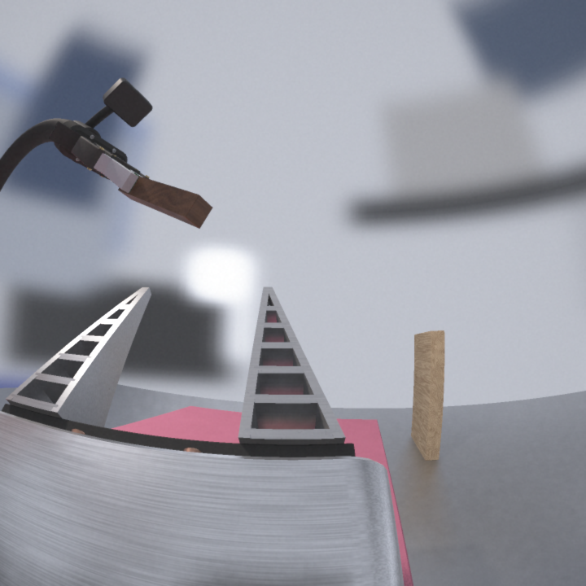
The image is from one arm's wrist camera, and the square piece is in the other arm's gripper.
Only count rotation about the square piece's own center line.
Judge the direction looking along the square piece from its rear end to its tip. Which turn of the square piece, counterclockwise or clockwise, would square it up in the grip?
Clockwise

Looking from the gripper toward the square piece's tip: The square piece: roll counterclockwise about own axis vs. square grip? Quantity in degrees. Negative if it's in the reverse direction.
6
